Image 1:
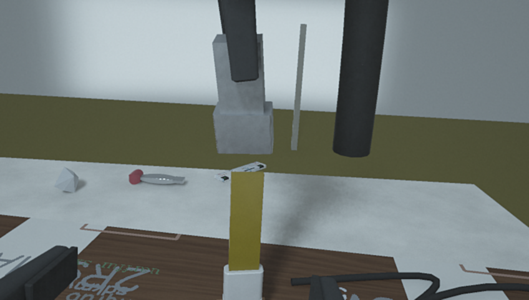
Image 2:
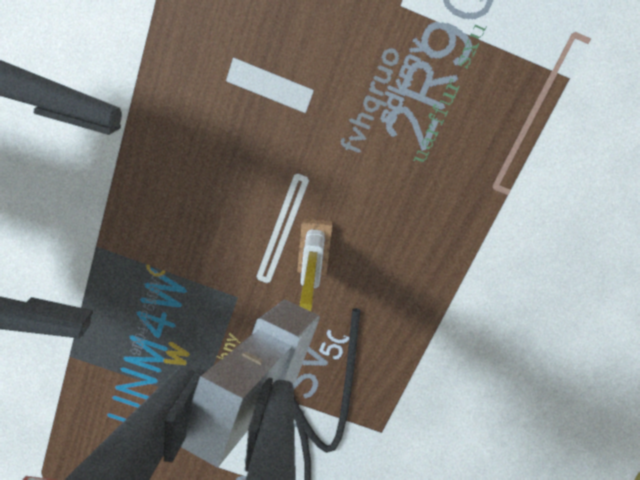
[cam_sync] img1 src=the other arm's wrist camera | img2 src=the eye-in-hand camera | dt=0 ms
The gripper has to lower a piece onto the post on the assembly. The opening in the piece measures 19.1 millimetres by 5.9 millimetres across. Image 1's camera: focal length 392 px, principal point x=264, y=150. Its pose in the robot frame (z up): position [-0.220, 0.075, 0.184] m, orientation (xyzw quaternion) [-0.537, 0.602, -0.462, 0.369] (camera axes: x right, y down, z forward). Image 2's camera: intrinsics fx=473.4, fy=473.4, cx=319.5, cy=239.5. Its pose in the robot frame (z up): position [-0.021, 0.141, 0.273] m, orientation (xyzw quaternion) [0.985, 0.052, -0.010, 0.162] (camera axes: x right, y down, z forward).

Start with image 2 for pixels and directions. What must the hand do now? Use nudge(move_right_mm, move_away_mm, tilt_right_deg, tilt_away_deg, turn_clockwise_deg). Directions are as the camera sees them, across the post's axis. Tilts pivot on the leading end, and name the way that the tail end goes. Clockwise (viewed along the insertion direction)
nudge(4.2, 1.6, 16, 7, -13)

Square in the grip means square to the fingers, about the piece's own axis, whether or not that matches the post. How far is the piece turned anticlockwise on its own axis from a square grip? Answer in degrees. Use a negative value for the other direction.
-14

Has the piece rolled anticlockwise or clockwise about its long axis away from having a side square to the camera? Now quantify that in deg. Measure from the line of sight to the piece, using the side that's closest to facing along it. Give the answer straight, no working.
22° anticlockwise
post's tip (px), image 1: x=247, y=173
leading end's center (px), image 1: x=246, y=146
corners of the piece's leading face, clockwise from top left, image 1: x=222, y=138, x=273, y=138, x=272, y=154, x=217, y=153
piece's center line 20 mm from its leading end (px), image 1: x=243, y=111
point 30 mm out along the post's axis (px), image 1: x=249, y=118
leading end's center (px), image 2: x=289, y=340
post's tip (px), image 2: x=303, y=324
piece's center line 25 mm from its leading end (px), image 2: x=261, y=369
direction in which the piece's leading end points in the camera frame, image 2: [0.29, -0.15, 0.95]
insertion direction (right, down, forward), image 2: [0.04, -0.32, 0.95]
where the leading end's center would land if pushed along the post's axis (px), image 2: x=293, y=318
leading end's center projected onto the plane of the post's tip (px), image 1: x=245, y=175

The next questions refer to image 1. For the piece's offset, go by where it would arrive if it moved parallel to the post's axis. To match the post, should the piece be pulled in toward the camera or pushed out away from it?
Pushed out

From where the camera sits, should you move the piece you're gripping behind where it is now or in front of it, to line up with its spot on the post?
Behind

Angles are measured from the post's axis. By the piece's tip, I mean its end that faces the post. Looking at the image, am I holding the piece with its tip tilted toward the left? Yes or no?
No
